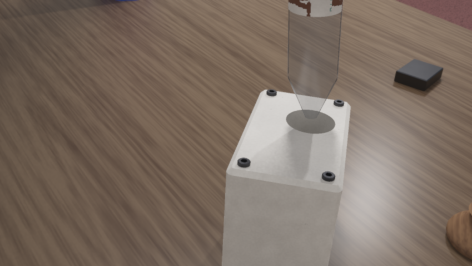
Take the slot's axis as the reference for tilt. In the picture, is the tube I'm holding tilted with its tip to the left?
No
